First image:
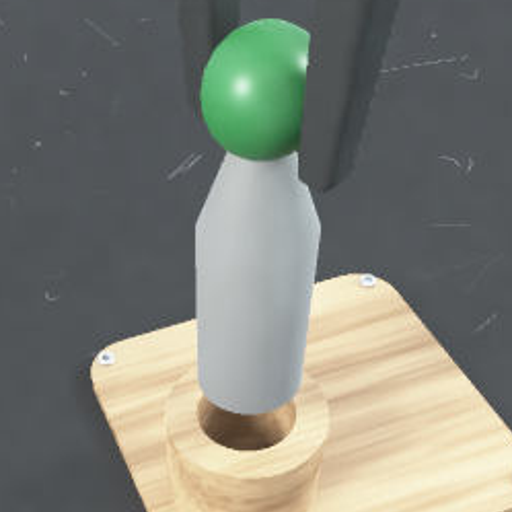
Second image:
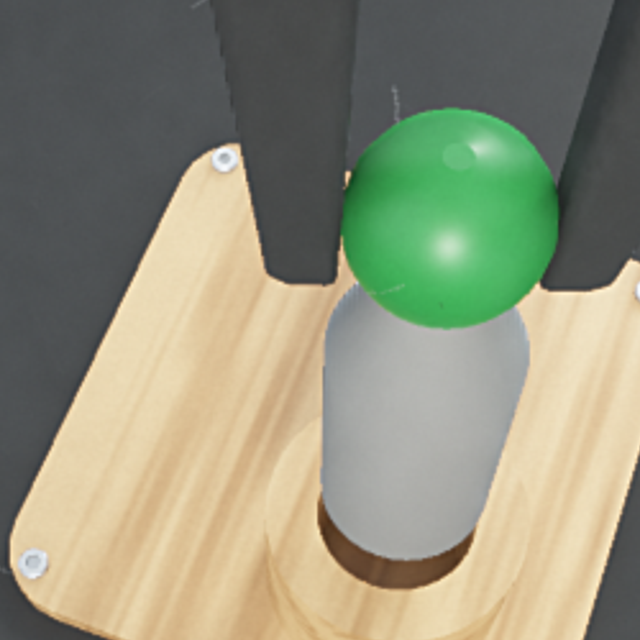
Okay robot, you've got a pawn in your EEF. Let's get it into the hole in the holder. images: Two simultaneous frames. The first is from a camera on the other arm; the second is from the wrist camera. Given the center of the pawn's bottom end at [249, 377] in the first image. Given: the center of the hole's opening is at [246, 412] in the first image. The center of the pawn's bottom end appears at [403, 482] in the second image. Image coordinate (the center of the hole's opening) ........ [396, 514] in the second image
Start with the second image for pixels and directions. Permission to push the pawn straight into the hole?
Yes. It's lined up and straight, so guide it straight in.
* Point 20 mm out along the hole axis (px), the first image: [251, 343]
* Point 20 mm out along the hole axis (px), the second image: [410, 452]
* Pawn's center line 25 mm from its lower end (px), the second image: [418, 393]
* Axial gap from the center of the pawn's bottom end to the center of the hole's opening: 11 mm
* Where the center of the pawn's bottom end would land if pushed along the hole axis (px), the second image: [396, 513]
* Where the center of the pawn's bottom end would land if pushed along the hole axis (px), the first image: [246, 412]
